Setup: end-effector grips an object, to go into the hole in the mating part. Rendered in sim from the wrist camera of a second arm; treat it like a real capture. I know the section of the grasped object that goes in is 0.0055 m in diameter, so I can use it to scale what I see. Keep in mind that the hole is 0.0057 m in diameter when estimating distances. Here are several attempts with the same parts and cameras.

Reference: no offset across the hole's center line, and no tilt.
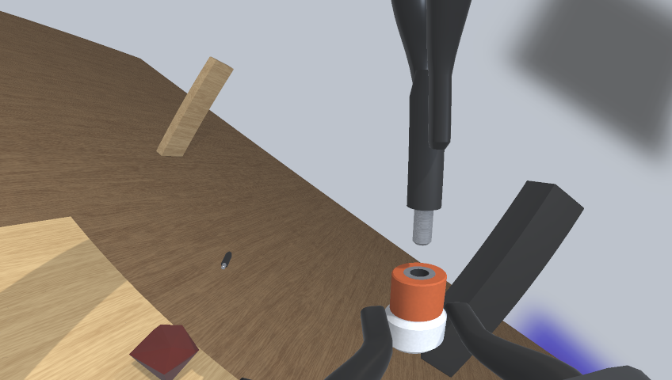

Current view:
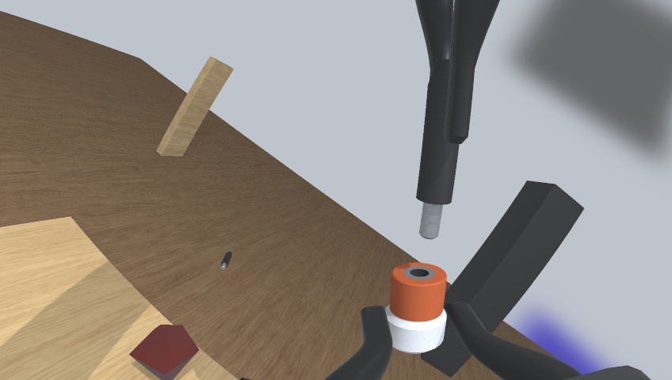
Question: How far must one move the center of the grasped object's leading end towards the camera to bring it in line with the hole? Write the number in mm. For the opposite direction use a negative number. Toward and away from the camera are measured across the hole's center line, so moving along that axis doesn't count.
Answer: -2

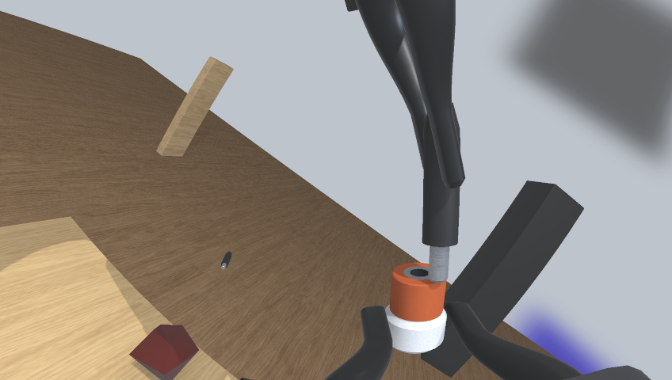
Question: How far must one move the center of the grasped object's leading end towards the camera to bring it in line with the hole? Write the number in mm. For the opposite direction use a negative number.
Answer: -6

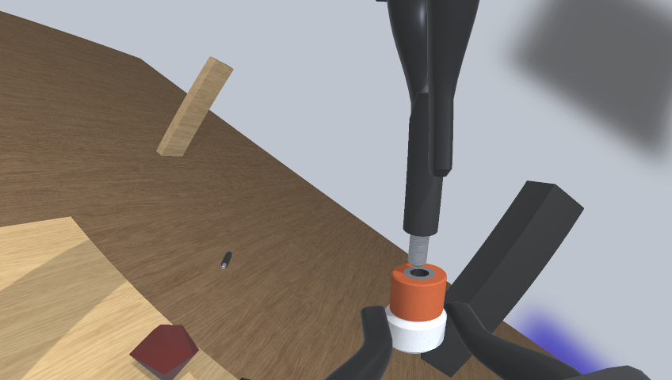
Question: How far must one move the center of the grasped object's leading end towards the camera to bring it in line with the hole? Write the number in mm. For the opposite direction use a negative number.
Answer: -1

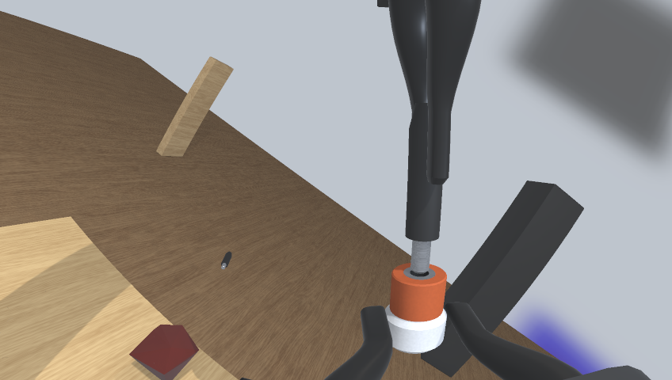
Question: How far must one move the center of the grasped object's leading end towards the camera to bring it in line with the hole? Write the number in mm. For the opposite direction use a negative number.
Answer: 0

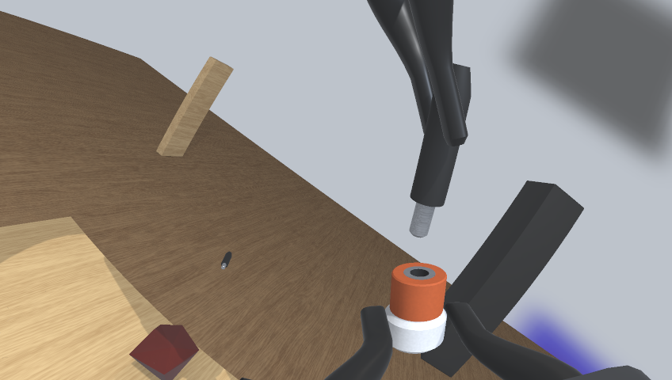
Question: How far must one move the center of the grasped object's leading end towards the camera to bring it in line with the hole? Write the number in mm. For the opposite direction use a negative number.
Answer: 0

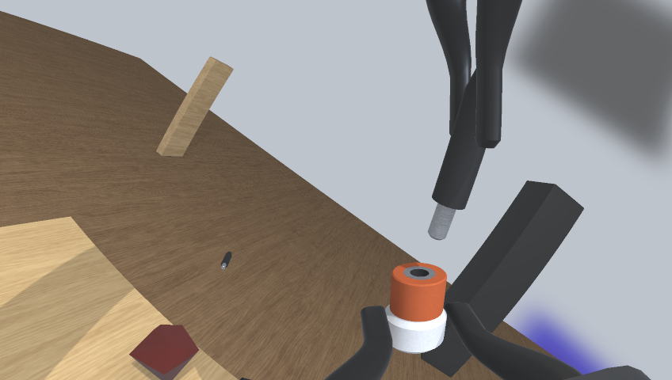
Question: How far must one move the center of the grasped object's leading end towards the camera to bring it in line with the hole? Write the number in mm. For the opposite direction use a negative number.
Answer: -1

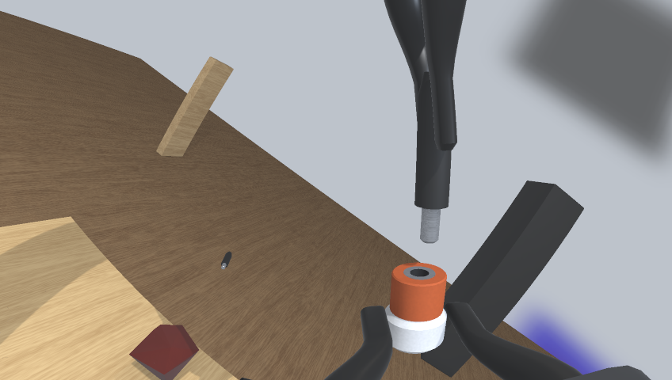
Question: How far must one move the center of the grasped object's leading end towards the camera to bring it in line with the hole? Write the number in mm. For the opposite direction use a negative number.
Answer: +3
